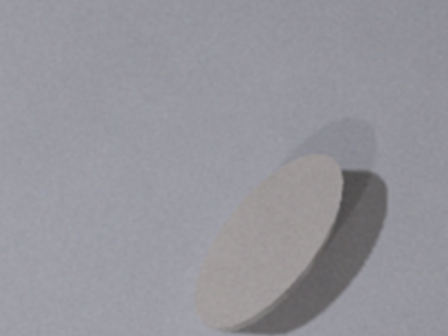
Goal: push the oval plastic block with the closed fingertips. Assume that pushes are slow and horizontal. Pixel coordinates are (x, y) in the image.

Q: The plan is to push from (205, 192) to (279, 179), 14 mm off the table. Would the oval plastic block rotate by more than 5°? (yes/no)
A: yes
